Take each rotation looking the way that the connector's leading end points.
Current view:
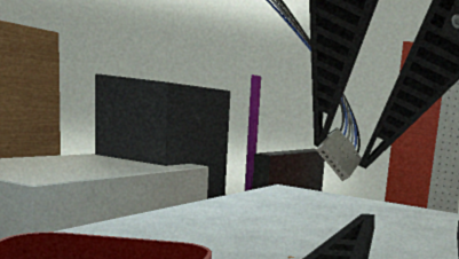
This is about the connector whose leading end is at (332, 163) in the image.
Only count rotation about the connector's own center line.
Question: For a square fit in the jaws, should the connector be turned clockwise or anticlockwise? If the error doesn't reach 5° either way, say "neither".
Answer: Clockwise
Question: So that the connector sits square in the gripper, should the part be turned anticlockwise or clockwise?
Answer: Clockwise
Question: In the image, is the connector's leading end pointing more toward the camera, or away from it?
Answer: Toward
